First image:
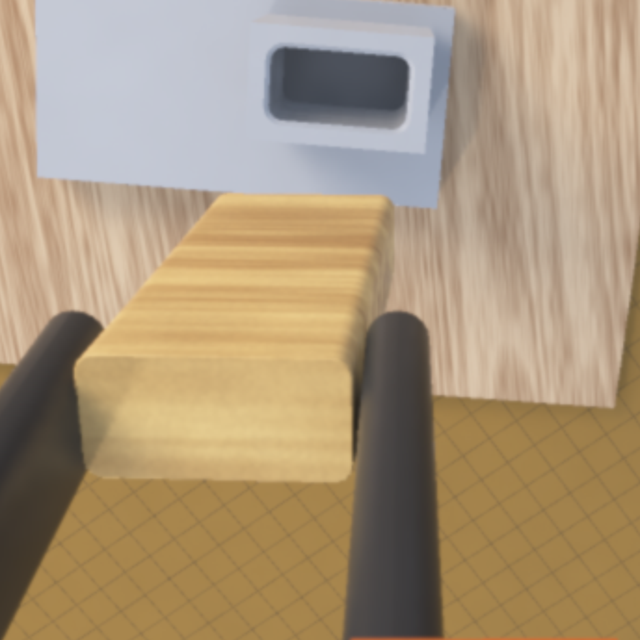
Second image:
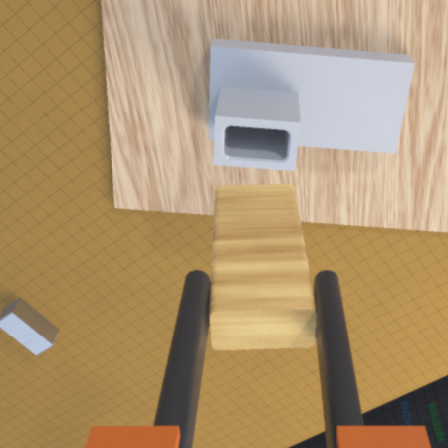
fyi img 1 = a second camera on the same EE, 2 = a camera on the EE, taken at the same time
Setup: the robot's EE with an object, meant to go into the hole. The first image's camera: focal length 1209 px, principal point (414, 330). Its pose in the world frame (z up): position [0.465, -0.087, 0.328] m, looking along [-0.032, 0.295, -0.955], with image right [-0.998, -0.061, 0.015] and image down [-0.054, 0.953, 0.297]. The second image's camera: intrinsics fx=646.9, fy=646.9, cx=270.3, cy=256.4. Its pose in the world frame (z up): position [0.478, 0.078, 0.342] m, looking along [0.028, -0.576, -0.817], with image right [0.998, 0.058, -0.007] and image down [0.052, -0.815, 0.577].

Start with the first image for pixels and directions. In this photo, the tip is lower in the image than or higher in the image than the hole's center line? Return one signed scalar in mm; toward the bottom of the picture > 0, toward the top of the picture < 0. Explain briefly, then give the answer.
Tip at (305, 236), hole at (338, 89)
Gap along the axis ≈ 80.3 mm
Pushed straight in, it lands at (331, 157)
Its miss has a component of 68.2 px toward the bottom of the picture
Scale that way ≈ 4.5 px/mm
Offset = 68.2 / 4.5 = 15.2 mm
Answer: 15.2
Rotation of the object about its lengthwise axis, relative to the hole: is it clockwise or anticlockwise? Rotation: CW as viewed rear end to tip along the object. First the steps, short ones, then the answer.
Across its tip, its midline runs from (216, 235) to (394, 237)
Matched to the hole, that would run from (216, 228) to (394, 244)
So it's rolled about 5° anticlockwise
Answer: Anticlockwise
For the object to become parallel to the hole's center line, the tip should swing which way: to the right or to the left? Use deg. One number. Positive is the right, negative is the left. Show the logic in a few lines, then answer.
Tip at (305, 236)
50 mm back along its center line: (253, 342)
If it were straight, that would be at (276, 328)
The difference has a component of 23.7 px to the left
At about 8.22 px/mm, that's 23.7 / 8.22 = 2.9 mm
Its rear end leans asin(2.9 / 50) = 3° that way, so its tip points to the right
Answer: -3
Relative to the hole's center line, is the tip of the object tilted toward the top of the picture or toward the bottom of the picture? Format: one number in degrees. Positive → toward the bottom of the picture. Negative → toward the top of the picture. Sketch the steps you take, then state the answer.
Tip at (305, 236)
50 mm back along its center line: (253, 342)
If it were straight, that would be at (276, 328)
The difference has a component of 14.8 px toward the bottom of the picture
At about 7.81 px/mm, that's 14.8 / 7.81 = 1.9 mm
Its rear end leans asin(1.9 / 50) = 2° that way, so its tip points toward the top of the picture
Answer: -2
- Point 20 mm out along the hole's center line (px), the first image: (334, 99)
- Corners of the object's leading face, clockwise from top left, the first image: (214, 192), (394, 194), (394, 279), (219, 277)
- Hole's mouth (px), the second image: (256, 144)
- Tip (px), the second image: (255, 201)
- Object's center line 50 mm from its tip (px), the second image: (260, 280)
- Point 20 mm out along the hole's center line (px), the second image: (254, 163)
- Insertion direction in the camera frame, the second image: [0.01, -0.58, 0.82]
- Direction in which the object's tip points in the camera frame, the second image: [-0.05, -0.54, 0.84]
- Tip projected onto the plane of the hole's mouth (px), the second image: (259, 114)
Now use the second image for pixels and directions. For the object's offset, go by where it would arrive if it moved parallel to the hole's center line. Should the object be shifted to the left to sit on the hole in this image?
Yes
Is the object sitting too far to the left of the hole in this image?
No
